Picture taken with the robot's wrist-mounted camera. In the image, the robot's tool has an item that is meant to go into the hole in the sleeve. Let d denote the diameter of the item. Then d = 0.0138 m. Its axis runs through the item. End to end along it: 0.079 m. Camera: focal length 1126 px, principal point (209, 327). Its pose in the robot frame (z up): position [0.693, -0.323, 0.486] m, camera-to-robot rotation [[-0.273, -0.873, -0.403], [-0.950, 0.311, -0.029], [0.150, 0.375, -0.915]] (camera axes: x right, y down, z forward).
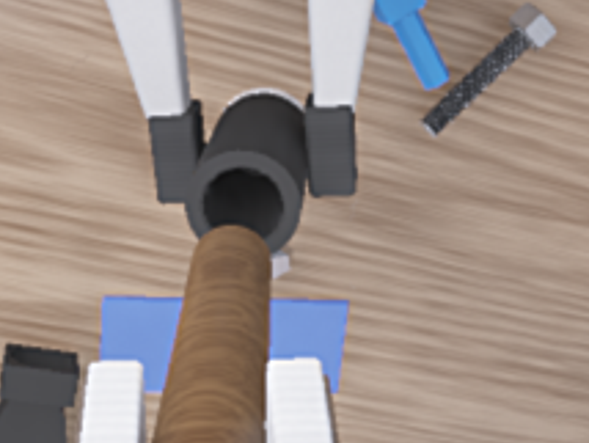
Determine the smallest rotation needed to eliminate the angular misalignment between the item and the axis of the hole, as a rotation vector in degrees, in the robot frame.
[-6, -3, 1]
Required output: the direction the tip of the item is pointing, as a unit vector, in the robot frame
[-0.05, -0.20, -0.98]
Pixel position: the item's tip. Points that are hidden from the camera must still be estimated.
(231, 264)
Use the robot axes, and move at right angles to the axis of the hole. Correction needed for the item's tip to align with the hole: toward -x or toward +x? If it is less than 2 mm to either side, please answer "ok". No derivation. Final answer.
ok
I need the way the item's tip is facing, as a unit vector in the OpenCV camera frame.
[0.06, -0.39, 0.92]
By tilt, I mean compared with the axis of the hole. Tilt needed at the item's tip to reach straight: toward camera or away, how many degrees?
Toward, 5°
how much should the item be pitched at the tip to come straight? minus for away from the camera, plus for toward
+5°
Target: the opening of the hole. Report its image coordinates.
(242, 207)
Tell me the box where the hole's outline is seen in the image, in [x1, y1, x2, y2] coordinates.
[202, 168, 282, 244]
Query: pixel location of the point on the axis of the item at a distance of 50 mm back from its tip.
(216, 395)
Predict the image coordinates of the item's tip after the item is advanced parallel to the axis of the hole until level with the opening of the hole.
(246, 214)
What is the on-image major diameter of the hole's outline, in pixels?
81 px
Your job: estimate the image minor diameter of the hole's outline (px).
75 px
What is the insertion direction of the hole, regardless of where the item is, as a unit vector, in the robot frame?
[0.00, -0.30, -0.95]
